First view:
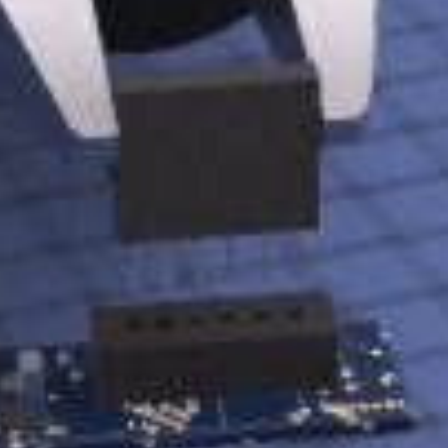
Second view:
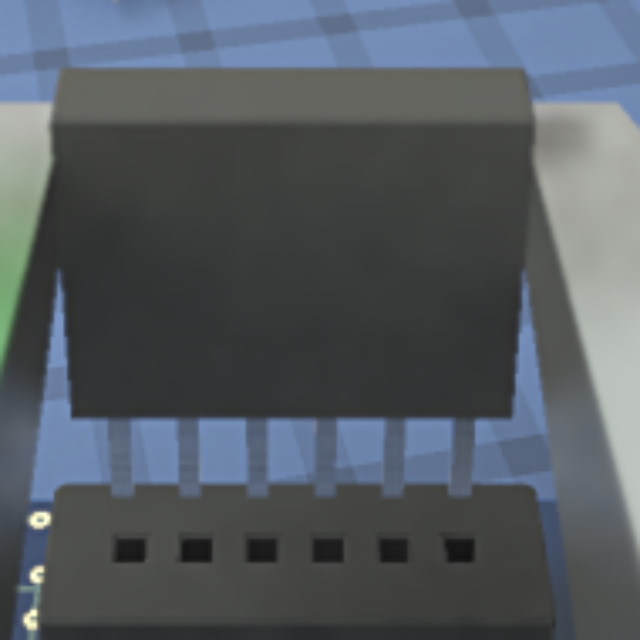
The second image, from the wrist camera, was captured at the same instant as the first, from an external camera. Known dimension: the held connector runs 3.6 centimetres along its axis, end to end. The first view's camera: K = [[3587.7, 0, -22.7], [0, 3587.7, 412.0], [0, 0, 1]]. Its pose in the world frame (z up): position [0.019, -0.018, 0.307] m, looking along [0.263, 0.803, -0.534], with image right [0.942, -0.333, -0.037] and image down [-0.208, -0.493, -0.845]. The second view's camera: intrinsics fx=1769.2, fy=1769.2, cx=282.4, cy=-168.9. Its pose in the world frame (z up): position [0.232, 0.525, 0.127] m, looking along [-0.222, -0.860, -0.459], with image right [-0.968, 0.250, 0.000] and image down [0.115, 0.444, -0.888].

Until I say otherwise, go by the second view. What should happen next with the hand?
It's lined up and straight, so guide it straight in.

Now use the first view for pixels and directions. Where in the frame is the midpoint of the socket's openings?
[213, 318]

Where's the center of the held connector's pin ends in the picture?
[215, 283]

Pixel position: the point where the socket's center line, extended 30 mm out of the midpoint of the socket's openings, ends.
[213, 150]

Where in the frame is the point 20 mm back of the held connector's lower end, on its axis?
[215, 171]

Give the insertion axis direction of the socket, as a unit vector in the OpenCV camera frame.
[0.04, 0.84, 0.53]

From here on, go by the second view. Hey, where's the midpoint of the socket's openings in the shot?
[295, 547]

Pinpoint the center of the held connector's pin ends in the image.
[291, 488]

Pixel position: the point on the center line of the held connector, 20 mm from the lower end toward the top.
[291, 284]

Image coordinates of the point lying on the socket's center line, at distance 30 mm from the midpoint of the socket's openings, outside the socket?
[297, 243]

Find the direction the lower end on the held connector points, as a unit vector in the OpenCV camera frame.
[0.00, 0.89, 0.46]

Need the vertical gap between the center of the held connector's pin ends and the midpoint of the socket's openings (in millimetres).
6.4

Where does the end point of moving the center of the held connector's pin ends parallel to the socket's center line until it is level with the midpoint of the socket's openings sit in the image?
[291, 547]

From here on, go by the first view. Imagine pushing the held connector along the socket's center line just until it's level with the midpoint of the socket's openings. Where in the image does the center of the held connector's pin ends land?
[215, 318]
